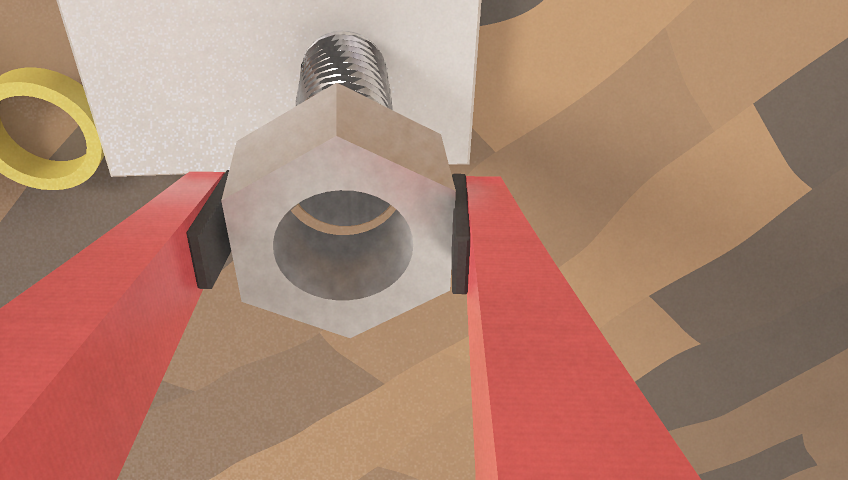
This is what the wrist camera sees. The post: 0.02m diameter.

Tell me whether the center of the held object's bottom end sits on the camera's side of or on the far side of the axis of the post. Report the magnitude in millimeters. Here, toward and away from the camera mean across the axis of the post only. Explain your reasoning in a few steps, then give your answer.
Leading end at [343, 186], post at [345, 183]
Gap along the axis ≈ 2.6 mm
Pushed straight on, it lands at [343, 177]
Its miss has a component of 5.3 px towards the camera
Scale that way ≈ 5.0 px/mm
Offset = 5.3 / 5.0 = 1.1 mm
Final answer: Camera's side, 1.1 mm
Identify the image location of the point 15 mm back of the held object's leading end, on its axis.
[343, 240]
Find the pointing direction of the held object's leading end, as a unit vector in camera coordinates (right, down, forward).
[-0.10, -0.60, 0.79]
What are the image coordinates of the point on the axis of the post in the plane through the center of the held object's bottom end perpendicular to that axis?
[345, 191]
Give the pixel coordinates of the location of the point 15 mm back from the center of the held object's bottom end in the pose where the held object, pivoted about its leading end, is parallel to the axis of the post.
[343, 240]
